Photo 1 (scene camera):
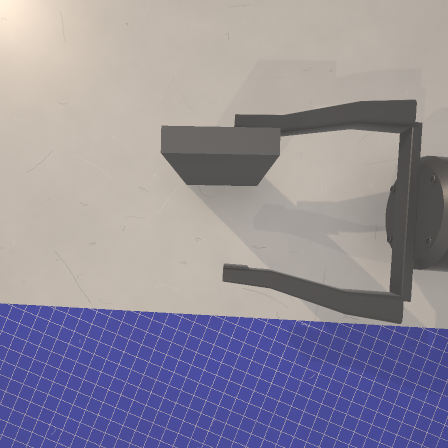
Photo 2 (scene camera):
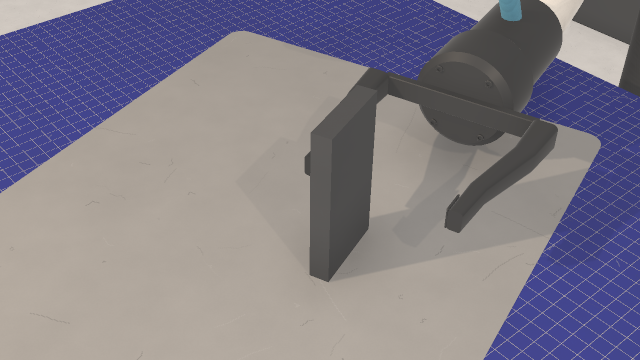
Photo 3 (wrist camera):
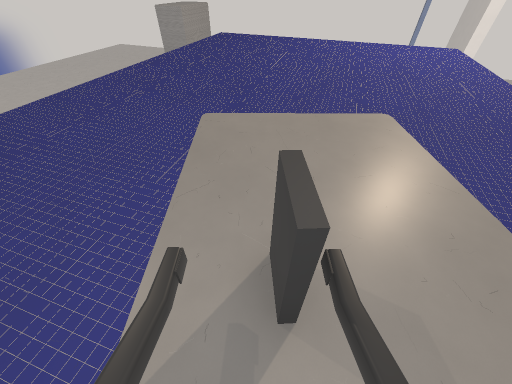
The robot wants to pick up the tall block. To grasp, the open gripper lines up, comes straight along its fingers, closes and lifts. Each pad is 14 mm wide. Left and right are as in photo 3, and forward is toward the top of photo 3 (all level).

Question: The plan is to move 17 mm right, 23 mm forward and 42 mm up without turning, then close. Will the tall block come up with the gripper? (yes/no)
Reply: yes
